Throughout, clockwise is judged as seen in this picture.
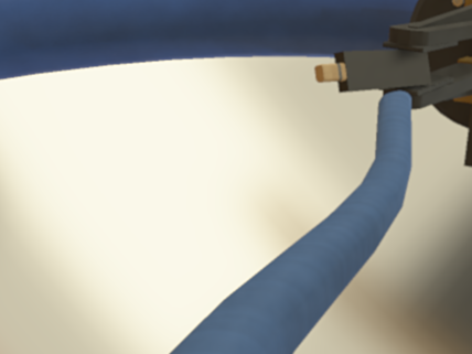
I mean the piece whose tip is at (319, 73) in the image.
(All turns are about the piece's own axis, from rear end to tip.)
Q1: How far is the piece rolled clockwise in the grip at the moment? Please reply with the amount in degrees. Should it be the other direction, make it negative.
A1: -17
